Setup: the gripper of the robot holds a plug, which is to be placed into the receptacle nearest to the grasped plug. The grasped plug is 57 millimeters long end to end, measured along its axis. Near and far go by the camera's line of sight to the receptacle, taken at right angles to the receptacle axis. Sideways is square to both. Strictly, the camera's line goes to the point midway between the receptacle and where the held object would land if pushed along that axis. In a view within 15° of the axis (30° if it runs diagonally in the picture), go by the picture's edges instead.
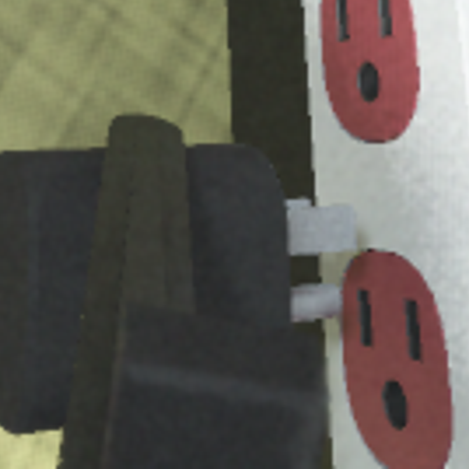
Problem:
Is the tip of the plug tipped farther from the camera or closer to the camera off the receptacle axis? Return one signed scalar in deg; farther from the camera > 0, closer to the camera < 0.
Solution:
0.0
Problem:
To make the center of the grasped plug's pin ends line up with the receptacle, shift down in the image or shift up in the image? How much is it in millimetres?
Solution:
down, 14.7 mm
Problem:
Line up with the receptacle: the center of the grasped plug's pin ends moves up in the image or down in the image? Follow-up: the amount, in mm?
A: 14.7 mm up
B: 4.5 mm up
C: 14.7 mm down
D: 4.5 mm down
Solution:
C
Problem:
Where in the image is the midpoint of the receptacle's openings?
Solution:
(391, 360)
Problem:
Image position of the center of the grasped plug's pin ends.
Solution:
(333, 258)
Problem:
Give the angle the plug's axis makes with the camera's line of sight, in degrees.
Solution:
56.9 degrees
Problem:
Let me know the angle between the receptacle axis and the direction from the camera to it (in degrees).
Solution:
55.2 degrees
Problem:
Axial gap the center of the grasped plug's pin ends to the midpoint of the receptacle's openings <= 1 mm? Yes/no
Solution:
no
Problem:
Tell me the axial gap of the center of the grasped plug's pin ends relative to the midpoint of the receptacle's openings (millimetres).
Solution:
8.3 mm
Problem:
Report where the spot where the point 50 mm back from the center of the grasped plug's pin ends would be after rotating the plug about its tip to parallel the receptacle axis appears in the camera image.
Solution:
(42, 281)
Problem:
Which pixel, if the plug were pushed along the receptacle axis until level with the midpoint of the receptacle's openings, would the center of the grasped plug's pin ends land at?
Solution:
(376, 255)
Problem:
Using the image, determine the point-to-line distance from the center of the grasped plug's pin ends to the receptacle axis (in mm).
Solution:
14.7 mm
